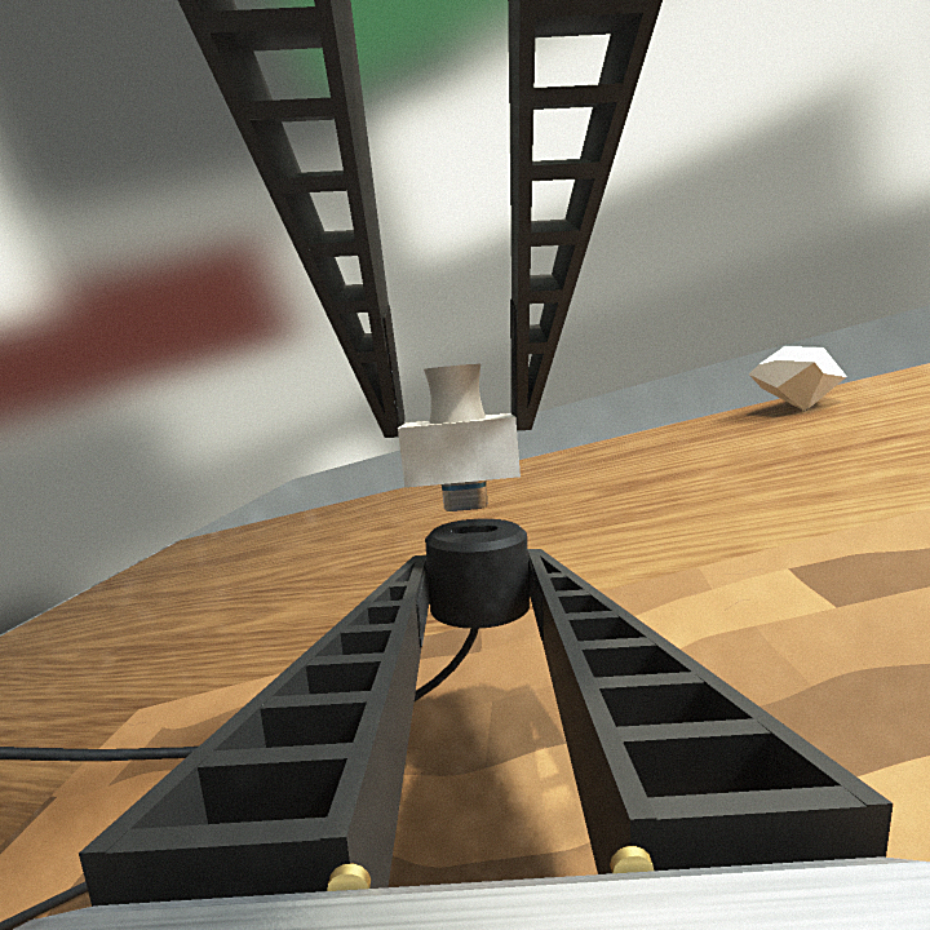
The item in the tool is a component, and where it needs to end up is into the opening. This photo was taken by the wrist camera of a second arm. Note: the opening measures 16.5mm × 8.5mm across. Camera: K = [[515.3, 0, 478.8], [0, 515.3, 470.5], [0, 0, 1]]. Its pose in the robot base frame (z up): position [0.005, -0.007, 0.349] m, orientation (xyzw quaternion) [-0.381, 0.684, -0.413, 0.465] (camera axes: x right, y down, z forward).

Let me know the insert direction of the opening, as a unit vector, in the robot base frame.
[0.00, 0.28, -0.96]
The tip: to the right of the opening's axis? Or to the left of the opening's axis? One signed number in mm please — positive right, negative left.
-2
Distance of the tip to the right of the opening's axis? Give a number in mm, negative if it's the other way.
-2
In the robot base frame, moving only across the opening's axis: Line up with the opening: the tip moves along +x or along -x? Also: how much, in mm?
-x, 3 mm
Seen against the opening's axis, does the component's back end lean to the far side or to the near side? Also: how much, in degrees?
Near side, 1°
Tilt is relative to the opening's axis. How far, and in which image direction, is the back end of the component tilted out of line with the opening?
2° to the left
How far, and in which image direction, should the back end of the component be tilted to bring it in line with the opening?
2° to the right
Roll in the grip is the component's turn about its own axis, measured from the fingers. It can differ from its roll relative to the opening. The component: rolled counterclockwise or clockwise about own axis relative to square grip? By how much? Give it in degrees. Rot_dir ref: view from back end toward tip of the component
0°
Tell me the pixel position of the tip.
(466, 507)
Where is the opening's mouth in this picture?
(474, 529)
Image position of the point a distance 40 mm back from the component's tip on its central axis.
(454, 393)
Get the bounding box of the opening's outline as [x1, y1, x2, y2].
[450, 525, 497, 533]
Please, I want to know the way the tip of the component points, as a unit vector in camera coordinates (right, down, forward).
[0.09, 0.98, 0.17]
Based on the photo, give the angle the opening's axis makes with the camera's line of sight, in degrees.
75°
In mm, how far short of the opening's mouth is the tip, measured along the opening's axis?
7 mm
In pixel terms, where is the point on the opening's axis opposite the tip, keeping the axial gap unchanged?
(472, 509)
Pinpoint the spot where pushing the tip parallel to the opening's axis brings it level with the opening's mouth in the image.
(467, 527)
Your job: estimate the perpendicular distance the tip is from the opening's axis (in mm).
4 mm
